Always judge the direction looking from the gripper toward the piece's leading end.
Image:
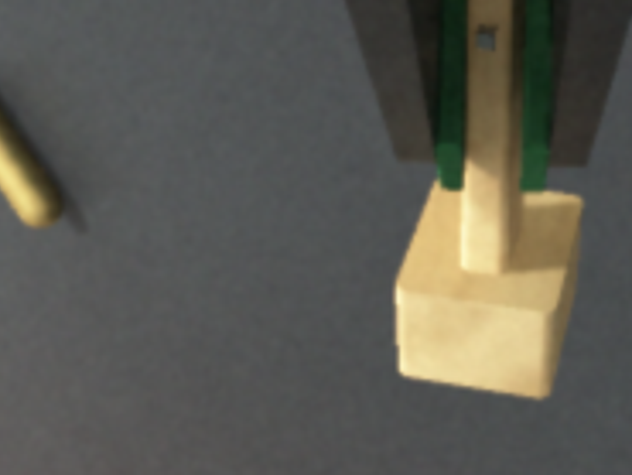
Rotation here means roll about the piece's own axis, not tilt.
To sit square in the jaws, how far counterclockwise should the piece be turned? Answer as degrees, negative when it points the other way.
10.3
